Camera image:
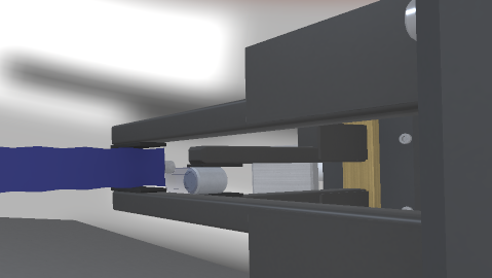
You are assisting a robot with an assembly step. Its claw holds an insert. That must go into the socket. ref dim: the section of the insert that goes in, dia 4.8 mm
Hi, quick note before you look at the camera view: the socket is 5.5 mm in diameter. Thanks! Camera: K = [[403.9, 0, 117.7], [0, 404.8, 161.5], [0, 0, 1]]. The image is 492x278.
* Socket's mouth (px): [171, 181]
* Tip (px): [171, 167]
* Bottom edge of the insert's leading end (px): [171, 173]
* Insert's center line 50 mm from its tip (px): [47, 169]
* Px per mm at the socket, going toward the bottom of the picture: 2.6
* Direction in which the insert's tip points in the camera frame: [0.86, -0.01, 0.50]
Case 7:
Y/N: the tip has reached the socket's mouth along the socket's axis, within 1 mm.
Yes
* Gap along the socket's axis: 0.3 mm
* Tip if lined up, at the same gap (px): [171, 181]
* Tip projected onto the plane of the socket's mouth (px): [172, 167]
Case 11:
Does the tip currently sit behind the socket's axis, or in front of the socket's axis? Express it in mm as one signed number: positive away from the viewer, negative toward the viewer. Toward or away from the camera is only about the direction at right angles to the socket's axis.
-0.5
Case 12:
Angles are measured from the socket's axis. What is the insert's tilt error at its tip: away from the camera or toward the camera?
The tip is off by 4° away from the camera.
